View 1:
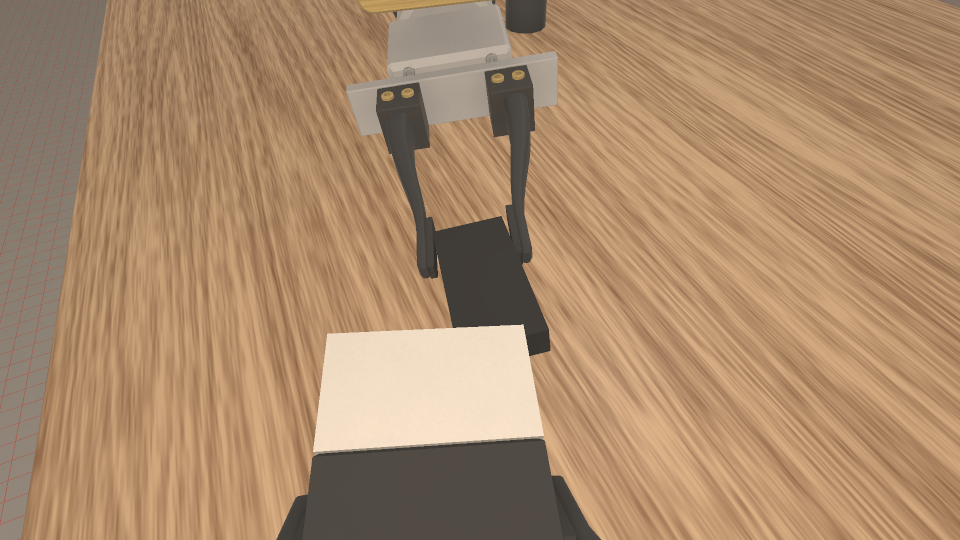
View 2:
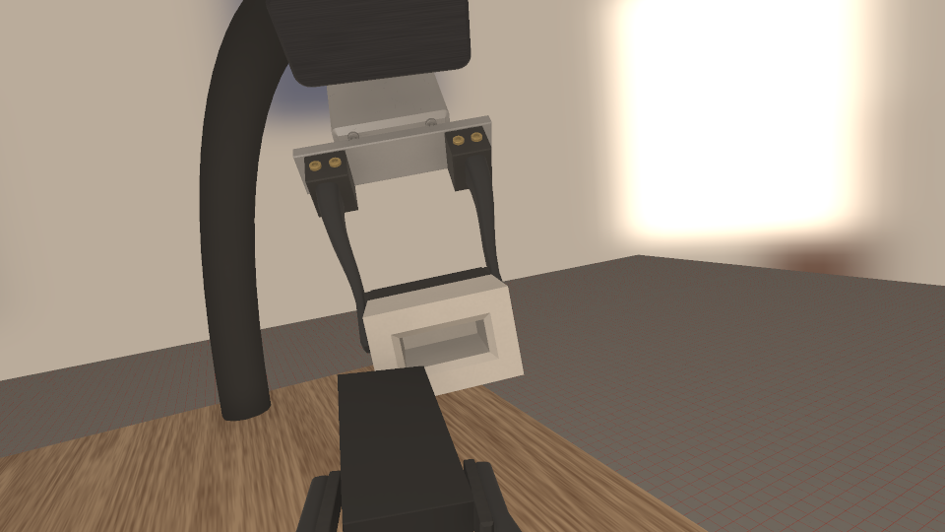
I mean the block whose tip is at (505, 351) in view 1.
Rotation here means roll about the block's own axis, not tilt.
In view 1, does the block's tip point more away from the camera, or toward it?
Toward
